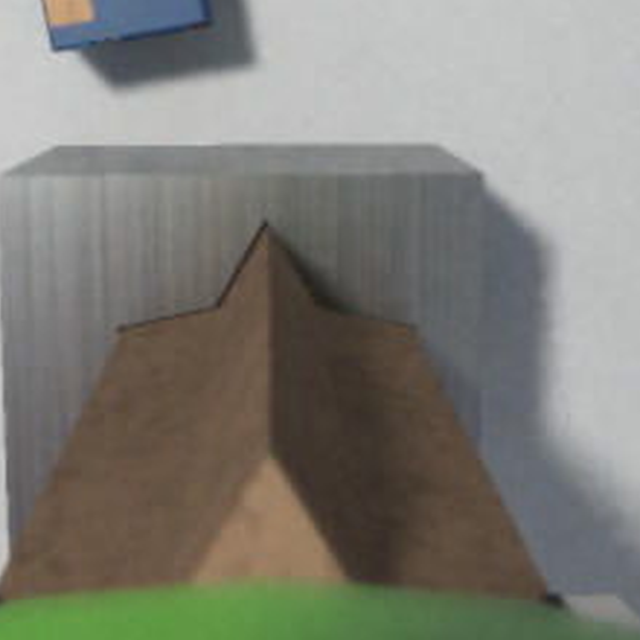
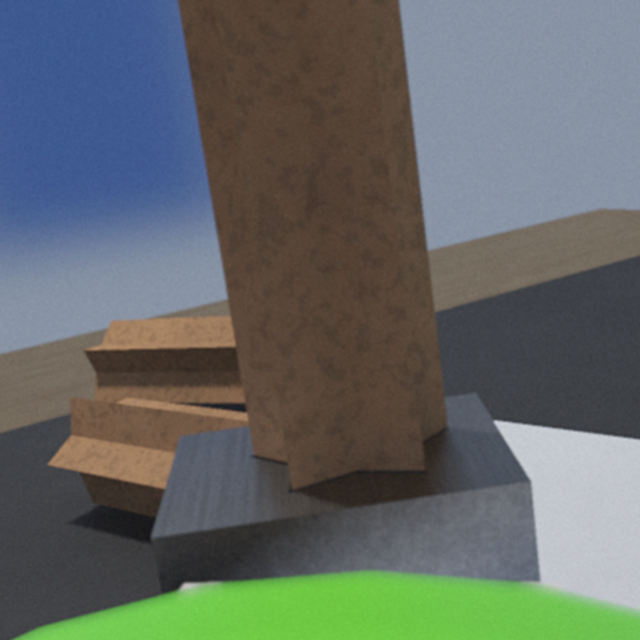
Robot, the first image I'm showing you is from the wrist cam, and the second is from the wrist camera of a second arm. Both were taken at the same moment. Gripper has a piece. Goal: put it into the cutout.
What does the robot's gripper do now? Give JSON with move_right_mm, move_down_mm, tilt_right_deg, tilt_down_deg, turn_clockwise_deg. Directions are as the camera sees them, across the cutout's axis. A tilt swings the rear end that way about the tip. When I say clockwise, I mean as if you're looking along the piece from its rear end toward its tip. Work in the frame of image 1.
{"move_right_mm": -0.3, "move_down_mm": 0.3, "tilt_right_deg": 0, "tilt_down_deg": 0, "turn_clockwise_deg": 0}
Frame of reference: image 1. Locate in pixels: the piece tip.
[268, 374]
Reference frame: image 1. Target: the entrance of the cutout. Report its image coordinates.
[266, 375]
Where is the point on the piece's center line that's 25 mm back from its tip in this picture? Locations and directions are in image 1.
[268, 412]
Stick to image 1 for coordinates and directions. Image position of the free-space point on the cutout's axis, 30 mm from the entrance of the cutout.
[266, 423]
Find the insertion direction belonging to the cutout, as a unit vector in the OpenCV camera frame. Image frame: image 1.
[0.01, -0.18, 0.98]
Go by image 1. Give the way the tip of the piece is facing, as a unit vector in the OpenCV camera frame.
[0.01, -0.18, 0.98]
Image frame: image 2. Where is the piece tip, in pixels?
[353, 450]
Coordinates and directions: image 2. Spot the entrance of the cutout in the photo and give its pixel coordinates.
[352, 452]
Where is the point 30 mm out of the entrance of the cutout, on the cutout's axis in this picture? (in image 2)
[332, 314]
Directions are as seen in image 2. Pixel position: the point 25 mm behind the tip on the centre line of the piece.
[337, 337]
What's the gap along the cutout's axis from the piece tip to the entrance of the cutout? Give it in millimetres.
0 mm
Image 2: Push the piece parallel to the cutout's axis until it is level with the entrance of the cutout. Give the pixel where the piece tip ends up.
[353, 451]
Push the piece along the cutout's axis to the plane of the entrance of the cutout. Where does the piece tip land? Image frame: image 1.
[268, 373]
